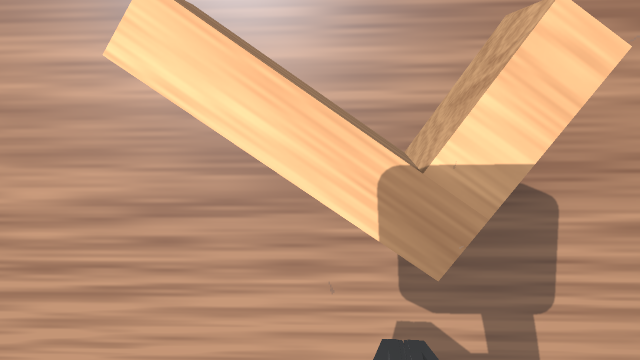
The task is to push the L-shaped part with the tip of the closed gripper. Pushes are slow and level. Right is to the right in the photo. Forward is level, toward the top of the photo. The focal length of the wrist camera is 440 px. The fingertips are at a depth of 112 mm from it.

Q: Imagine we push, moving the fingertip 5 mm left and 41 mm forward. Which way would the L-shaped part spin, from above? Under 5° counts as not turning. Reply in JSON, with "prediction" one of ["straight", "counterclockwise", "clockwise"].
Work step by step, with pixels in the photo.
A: The push goes from (402, 346) to (388, 191).
In the photo, it goes mostly up.
The center of mass is at (367, 123). Projected to the push's height, it's at (370, 128).
The push's line passes right of the center of mass.
Pushing up, right of the center of mass, turns it counterclockwise.
Answer: {"prediction": "counterclockwise"}
